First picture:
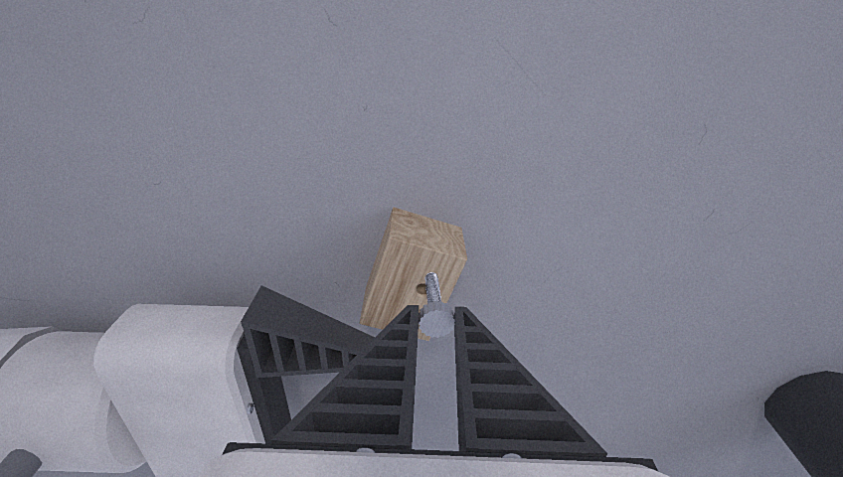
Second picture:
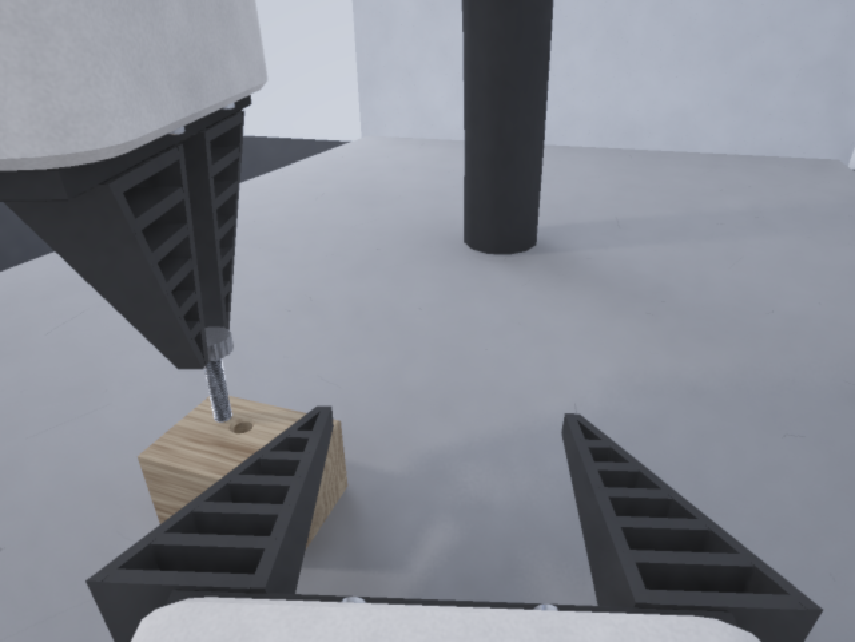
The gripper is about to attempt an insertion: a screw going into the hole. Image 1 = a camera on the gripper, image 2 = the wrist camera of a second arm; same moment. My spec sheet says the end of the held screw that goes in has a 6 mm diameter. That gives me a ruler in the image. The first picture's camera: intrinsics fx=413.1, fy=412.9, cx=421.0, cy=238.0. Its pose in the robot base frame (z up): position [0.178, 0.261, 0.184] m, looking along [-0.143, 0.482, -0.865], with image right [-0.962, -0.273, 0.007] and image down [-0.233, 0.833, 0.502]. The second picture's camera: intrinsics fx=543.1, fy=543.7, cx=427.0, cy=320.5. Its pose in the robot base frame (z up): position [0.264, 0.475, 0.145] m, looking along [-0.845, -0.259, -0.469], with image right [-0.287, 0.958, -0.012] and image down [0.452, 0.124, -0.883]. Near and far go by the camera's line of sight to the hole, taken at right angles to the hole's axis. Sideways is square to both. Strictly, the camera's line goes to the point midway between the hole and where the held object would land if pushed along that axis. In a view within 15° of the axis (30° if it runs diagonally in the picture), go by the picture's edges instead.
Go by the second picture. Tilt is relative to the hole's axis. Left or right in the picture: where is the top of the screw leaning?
Right

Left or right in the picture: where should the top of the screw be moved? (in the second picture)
Left

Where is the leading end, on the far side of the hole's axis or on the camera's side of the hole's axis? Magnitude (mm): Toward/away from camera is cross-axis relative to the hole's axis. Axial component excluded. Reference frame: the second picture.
far side, 6.8 mm

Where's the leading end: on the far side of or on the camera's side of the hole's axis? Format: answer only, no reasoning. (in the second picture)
far side

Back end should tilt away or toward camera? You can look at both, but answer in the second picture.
toward

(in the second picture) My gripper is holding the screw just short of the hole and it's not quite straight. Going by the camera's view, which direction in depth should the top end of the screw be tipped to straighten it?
Toward the camera
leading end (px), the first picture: (431, 277)
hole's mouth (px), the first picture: (422, 290)
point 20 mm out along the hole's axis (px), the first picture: (423, 319)
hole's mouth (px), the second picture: (242, 425)
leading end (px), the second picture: (223, 417)
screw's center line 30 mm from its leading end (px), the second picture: (207, 339)
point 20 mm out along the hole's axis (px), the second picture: (231, 375)
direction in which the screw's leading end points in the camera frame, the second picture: [0.00, 0.90, 0.43]
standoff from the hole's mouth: 0.3 mm
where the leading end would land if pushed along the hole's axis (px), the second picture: (223, 418)
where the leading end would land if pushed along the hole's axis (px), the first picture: (431, 276)

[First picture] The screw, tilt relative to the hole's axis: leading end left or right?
left

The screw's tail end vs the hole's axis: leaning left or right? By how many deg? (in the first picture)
right, 2°

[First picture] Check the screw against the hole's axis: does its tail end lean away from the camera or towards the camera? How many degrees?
away, 1°

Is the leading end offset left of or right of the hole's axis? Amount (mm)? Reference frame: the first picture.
right, 4.1 mm

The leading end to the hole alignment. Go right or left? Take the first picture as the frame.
left

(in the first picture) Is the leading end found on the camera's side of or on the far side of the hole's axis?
camera's side

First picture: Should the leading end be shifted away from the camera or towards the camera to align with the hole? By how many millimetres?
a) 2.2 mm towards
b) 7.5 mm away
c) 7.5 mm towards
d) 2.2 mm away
b
